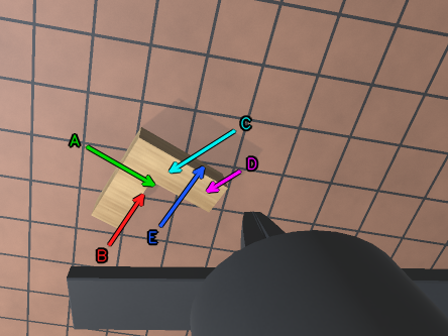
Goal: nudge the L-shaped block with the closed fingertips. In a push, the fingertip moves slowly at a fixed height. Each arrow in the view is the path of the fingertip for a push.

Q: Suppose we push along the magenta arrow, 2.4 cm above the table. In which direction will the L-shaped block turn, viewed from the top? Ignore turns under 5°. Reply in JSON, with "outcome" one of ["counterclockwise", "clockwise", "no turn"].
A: {"outcome": "clockwise"}

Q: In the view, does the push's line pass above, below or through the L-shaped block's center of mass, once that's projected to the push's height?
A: Below it

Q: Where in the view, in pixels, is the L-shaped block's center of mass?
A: (153, 178)

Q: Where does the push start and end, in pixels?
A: From (239, 171) to (208, 190)
